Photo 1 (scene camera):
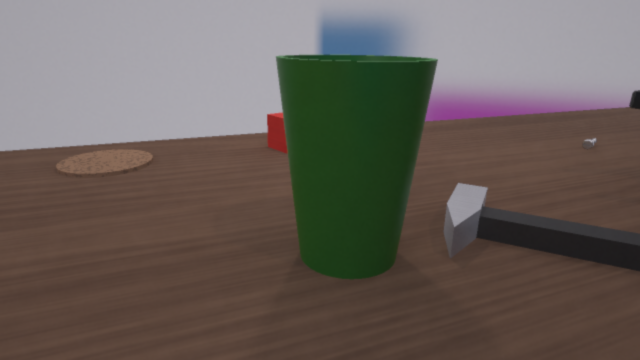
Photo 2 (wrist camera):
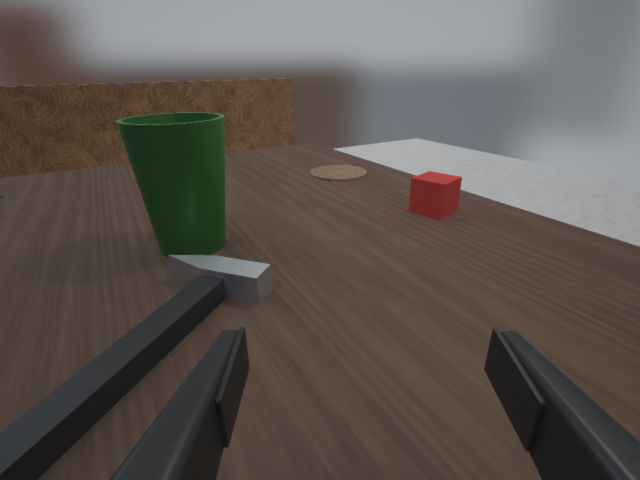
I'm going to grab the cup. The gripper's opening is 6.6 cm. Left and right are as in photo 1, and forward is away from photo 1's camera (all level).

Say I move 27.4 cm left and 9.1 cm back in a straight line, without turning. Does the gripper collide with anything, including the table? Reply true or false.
true
